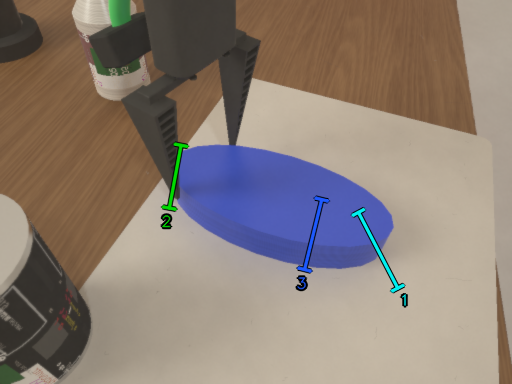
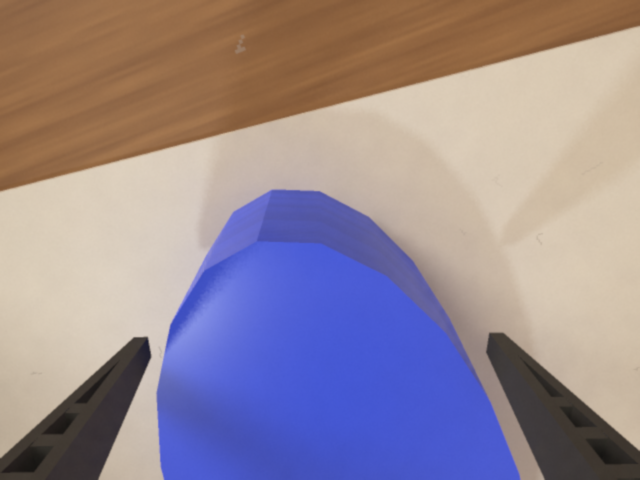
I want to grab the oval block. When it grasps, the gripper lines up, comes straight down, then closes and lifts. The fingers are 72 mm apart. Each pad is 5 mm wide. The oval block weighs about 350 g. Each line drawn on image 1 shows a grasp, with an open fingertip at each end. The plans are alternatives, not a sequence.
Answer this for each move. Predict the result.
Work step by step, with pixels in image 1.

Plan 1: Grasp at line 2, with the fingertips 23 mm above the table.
Open fingertips: (169, 208) and (181, 145)
Way in: clear.
The fingers overlap it by 9 mm from their tips.
They meet a corner or a slope.
That's too steep for friction to hold.
Answer: It slips out as the fingers close.

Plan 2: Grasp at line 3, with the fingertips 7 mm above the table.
Open fingertips: (304, 269) and (321, 199)
Way in: a finger hits the oval block at (323, 179).
Answer: A finger hits the oval block on the way in.
